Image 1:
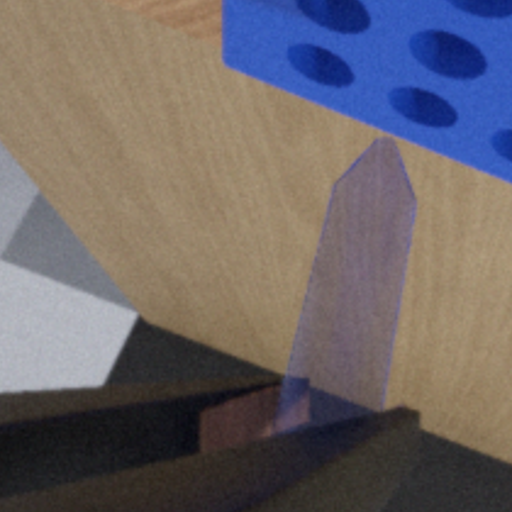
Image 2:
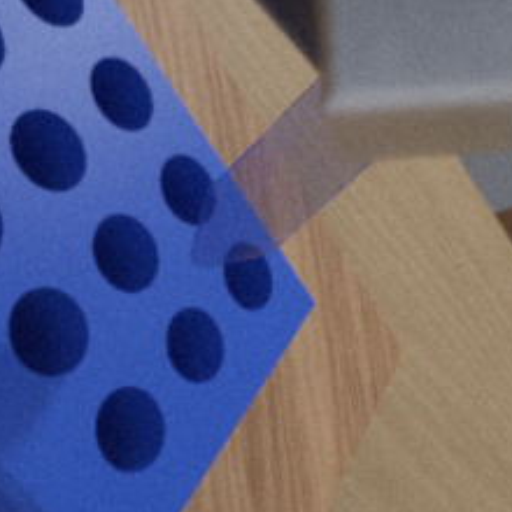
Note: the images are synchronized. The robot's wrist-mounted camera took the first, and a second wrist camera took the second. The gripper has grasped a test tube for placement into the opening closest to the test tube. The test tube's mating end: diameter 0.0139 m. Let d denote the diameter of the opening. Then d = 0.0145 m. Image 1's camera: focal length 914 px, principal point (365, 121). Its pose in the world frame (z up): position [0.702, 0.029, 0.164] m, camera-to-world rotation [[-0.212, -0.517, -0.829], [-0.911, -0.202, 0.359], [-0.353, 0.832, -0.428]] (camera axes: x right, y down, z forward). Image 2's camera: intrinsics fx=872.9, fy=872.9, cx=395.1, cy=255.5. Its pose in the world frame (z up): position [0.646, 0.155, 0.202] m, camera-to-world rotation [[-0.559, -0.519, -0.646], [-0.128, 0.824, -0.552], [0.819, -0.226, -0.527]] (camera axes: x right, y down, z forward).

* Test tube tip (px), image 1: (385, 143)
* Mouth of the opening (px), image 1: (447, 55)
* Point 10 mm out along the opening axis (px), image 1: (428, 102)
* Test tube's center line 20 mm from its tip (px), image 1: (366, 237)
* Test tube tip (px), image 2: (199, 259)
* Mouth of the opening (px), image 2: (126, 253)
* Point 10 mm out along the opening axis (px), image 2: (165, 239)
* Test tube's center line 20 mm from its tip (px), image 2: (272, 190)
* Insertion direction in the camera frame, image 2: [-0.82, 0.23, 0.53]
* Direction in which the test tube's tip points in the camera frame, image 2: [-0.67, 0.53, 0.52]
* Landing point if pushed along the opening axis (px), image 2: (125, 283)
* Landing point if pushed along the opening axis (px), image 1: (421, 56)
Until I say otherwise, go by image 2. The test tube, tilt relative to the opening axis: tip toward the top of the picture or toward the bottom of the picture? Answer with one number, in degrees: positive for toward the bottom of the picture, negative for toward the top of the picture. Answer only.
19
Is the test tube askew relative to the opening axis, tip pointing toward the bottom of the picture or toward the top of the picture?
Down
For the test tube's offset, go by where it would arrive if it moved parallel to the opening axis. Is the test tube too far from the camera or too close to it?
Too close to the camera, by 2 mm.
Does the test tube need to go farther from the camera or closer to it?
Farther from the camera, by 2 mm.
